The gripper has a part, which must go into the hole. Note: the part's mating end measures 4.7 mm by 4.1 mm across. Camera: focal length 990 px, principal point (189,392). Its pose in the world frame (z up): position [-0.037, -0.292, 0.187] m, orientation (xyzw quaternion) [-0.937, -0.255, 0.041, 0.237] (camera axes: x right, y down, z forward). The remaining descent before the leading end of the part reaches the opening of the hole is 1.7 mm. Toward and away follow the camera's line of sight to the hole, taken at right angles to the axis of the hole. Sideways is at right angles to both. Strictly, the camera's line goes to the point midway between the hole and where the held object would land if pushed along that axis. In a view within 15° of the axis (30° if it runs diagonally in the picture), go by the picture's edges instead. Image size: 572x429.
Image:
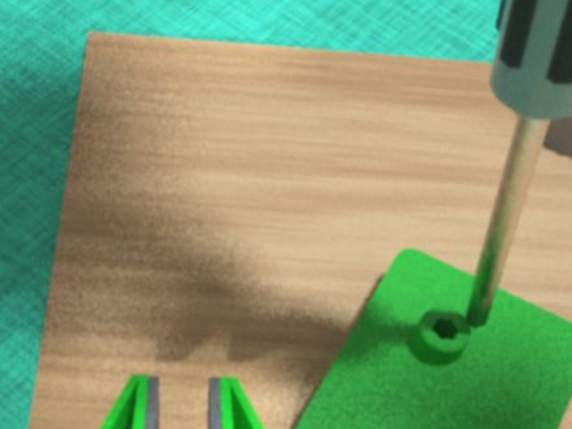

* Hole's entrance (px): (445,328)
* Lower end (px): (475,319)
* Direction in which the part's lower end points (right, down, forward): [0.07, 0.53, 0.85]
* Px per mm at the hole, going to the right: 5.2
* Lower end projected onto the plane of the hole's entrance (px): (472,324)
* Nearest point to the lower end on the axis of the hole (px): (448,323)
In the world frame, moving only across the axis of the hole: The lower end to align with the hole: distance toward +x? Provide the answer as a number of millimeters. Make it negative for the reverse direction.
-4.2
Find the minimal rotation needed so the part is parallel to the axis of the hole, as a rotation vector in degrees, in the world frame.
[0, 8, 0]
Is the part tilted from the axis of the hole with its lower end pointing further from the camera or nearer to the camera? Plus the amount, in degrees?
Nearer, 0.1°
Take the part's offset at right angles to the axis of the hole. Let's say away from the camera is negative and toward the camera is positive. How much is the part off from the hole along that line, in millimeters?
-3.7 mm
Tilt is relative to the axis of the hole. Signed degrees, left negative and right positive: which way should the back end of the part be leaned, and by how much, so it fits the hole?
+7.9°
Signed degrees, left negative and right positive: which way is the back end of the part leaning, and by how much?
-7.9°
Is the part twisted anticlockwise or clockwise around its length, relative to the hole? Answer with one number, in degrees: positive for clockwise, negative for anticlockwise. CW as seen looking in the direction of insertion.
-17.6
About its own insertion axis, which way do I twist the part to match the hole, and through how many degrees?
Clockwise, through 17.6 degrees.
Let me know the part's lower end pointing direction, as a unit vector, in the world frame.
[0.14, 0.00, -0.99]
